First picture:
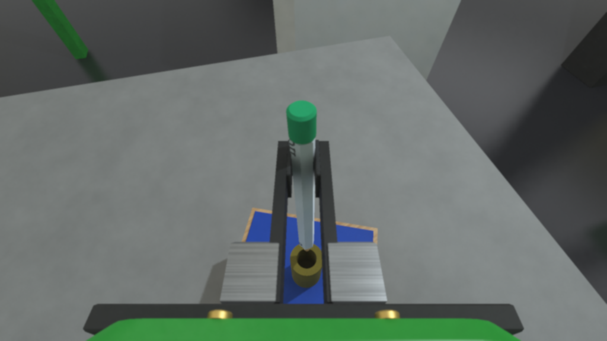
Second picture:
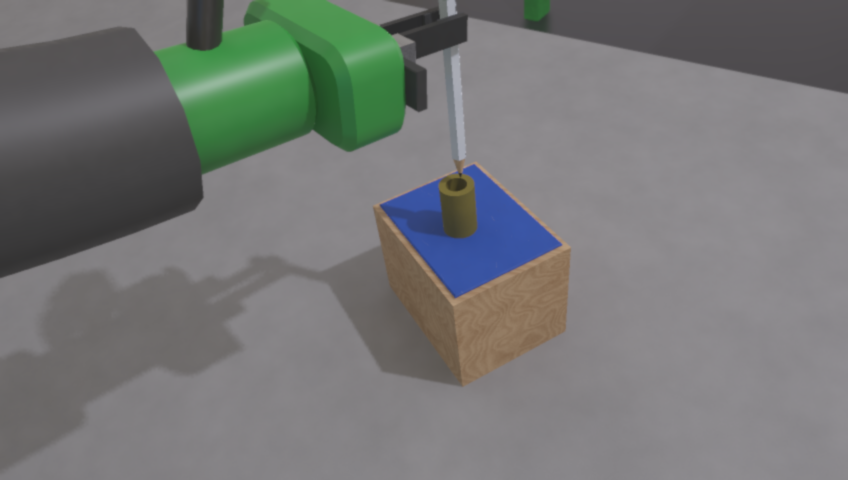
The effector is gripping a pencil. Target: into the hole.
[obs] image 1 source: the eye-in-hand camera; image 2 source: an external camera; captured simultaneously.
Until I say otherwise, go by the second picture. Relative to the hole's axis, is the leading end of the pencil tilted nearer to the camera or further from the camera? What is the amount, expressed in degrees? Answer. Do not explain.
2° nearer
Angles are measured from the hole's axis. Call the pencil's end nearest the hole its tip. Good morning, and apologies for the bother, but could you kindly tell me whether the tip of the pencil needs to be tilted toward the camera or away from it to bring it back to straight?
Away
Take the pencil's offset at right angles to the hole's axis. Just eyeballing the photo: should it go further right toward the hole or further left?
It should go further left.
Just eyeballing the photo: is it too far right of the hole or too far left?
It's too far right.
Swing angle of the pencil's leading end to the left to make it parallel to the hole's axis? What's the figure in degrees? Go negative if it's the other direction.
-1
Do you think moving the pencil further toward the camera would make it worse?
No
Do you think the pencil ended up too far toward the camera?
No
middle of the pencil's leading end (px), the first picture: [307, 251]
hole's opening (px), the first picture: [306, 258]
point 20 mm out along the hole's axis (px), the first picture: [306, 248]
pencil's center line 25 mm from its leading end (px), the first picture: [306, 236]
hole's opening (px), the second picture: [456, 184]
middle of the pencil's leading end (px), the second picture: [460, 176]
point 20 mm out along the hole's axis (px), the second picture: [453, 158]
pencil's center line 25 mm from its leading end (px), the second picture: [457, 143]
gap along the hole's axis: 4.0 mm
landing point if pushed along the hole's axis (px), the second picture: [461, 181]
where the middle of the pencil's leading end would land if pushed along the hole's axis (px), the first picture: [306, 253]
